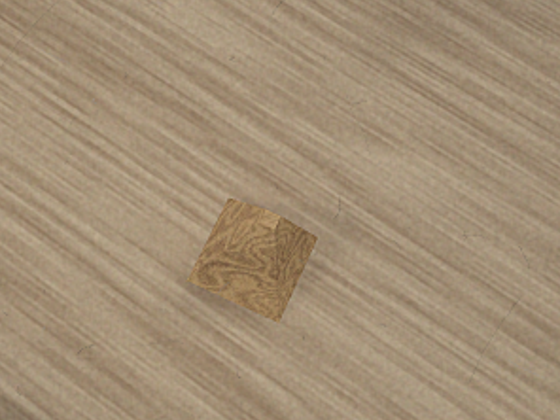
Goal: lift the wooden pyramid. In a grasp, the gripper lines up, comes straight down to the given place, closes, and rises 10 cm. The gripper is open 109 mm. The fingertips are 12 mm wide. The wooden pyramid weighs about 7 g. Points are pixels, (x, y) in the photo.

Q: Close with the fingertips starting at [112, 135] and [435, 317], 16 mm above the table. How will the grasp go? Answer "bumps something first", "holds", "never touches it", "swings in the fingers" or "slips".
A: holds
